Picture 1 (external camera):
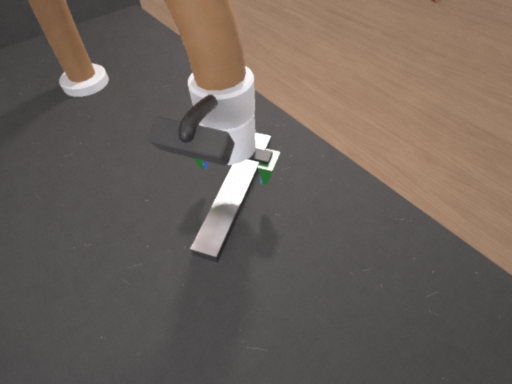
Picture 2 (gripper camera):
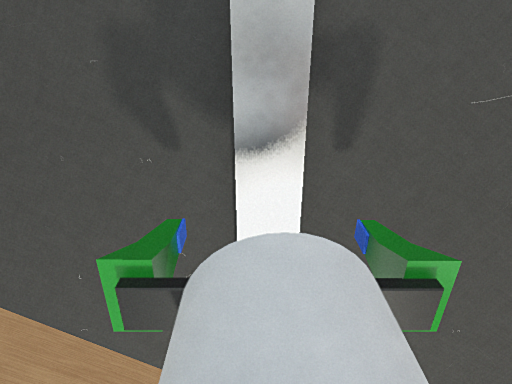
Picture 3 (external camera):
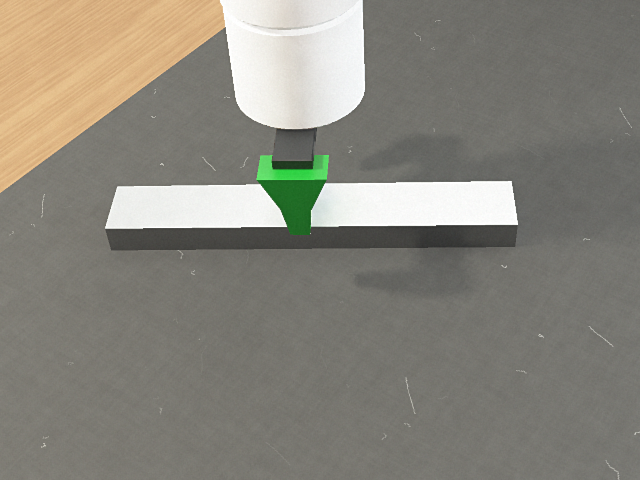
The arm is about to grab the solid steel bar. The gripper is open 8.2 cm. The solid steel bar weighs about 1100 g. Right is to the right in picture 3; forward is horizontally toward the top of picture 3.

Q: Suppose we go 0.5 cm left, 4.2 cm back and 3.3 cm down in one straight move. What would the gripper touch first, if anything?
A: The solid steel bar
